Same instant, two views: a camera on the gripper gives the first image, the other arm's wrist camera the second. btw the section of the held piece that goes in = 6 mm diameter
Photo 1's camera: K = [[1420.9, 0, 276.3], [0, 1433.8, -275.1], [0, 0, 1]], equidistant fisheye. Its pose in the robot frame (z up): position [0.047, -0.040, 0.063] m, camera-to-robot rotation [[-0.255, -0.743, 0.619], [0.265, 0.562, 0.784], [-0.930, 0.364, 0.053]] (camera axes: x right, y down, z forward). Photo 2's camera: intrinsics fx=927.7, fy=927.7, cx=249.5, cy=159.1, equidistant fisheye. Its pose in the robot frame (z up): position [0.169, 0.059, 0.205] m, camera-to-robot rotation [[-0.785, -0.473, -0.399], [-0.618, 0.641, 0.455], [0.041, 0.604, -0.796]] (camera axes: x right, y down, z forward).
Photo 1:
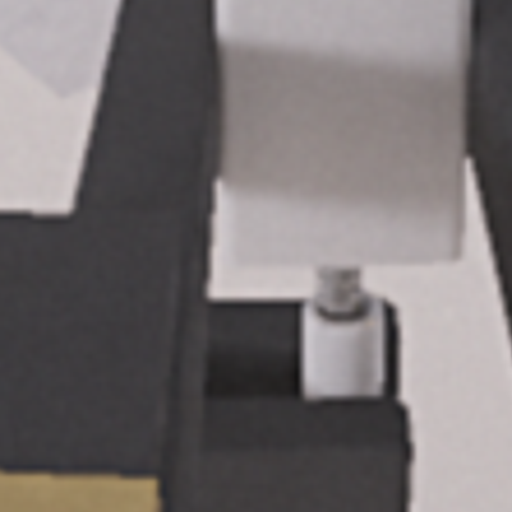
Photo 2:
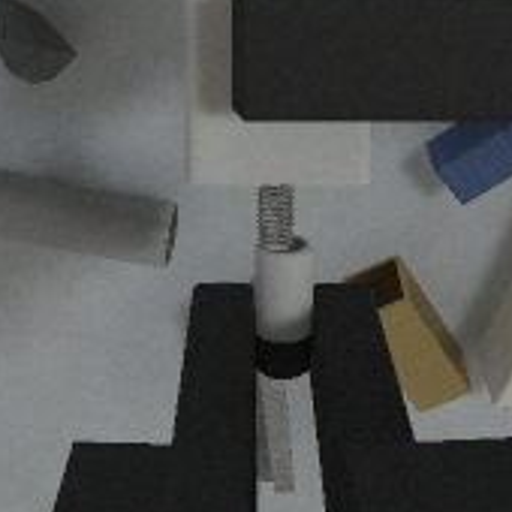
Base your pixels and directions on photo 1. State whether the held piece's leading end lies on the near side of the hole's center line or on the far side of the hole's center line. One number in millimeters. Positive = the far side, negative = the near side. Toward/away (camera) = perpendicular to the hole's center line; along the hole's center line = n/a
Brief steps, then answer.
Photo 1: tip at (339, 297), hole at (344, 306)
Photo 2: tip at (275, 244), hole at (284, 243)
Let g be the gap along the axis, d the offset away from photo 1's camera, and s the offset to the right in photo 1
s ≈ -0.6 mm
In photo 1 it looks 1.1 mm out along the axis: 0.79 g + 0.61 d = 1.1
In photo 2 it looks -1.5 mm across the axis (right is positive): -1.0 d = -1.5
Solving: g = 0.2 mm, d = 1.5 mm
Final answer: 1.5

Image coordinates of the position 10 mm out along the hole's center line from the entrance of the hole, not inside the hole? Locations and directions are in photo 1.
(344, 242)

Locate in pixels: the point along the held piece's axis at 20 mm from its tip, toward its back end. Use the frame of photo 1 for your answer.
(339, 166)

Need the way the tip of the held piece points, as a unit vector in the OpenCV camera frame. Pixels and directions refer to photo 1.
[0.02, 0.97, 0.25]

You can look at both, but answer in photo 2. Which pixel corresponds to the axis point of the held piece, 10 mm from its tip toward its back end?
(275, 187)

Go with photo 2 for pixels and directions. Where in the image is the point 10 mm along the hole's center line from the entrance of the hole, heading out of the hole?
(285, 187)

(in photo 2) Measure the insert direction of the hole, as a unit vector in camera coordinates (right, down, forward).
[0.00, 0.96, 0.29]

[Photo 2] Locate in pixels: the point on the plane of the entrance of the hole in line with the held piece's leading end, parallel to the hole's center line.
(275, 245)

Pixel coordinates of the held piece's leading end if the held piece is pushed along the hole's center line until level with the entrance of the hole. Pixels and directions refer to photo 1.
(339, 298)
